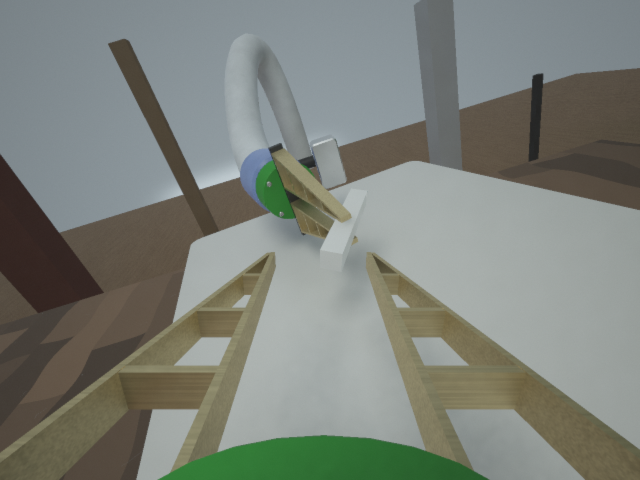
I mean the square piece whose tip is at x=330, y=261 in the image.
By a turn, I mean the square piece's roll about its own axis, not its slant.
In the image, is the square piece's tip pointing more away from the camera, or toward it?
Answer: toward

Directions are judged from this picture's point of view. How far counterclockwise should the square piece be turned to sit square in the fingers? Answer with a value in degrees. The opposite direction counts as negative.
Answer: 17.2

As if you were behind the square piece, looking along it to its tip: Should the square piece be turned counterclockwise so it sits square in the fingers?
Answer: no

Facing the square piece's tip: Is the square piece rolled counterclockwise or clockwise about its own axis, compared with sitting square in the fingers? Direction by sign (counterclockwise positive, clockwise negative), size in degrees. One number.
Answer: -17.2

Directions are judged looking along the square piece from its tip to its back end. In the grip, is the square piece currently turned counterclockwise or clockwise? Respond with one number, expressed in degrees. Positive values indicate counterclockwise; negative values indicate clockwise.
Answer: -17.2
